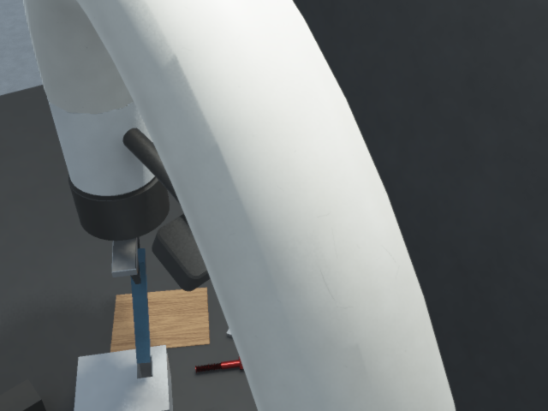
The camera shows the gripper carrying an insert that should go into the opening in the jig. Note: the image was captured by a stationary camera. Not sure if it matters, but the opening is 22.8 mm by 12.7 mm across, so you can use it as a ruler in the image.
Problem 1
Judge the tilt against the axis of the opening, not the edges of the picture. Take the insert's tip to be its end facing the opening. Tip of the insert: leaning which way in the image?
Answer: Left

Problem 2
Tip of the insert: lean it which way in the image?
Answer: Right

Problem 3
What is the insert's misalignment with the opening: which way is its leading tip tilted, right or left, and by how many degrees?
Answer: Left, 5.9 degrees

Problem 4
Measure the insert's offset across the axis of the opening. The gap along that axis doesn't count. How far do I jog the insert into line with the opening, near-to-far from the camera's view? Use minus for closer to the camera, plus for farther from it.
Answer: +4 mm

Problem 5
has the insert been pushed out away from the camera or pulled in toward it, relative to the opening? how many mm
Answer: pulled in toward the camera, 4 mm

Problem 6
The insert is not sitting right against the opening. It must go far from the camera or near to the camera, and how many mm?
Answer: Far from the camera, by 4 mm.

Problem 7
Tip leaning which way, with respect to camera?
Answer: Toward the camera.

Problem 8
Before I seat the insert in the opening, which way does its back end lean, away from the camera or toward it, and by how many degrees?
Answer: Away from the camera, by 7.1 degrees.

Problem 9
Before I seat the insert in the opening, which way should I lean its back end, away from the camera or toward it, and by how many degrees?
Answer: Toward the camera, by 7.1 degrees.
